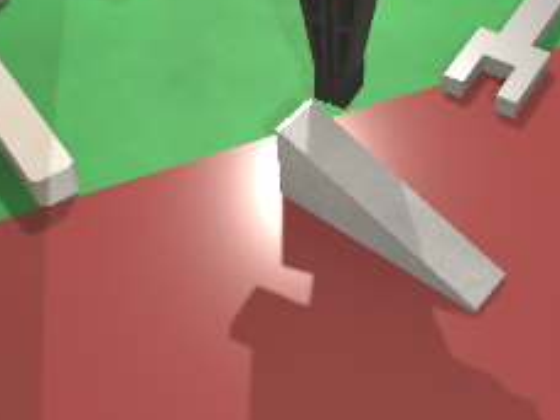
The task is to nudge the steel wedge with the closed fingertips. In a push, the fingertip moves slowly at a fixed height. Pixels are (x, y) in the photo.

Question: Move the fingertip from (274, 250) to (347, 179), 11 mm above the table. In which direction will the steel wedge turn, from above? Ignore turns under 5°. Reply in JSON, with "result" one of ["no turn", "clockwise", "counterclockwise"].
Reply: {"result": "clockwise"}
